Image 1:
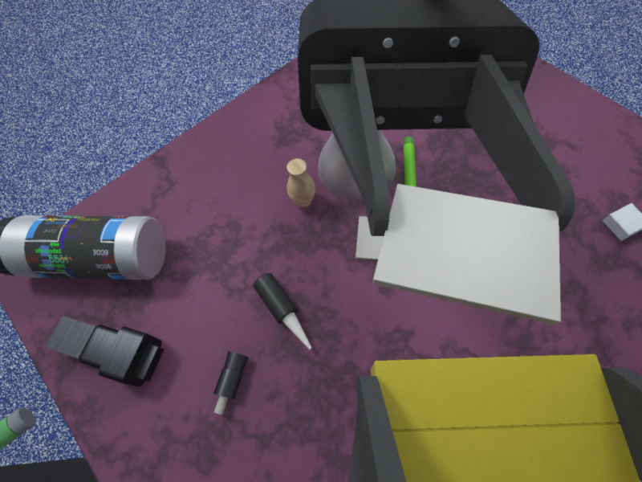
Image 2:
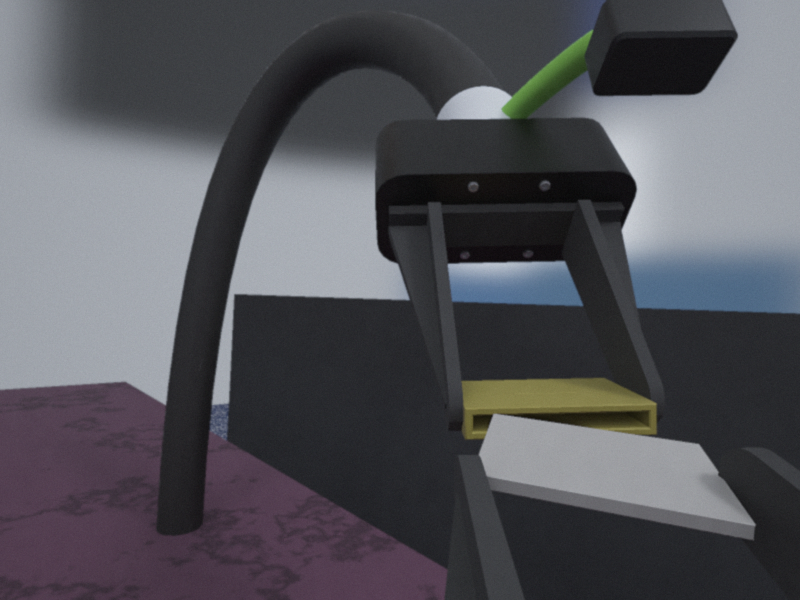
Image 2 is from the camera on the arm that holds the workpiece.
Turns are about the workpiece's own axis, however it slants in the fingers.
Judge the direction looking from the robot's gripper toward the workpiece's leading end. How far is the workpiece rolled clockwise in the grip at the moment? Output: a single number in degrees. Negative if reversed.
+4
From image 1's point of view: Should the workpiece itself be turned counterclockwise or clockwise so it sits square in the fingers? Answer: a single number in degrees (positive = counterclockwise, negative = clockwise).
-4
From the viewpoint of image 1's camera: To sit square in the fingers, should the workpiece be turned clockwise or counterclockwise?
clockwise
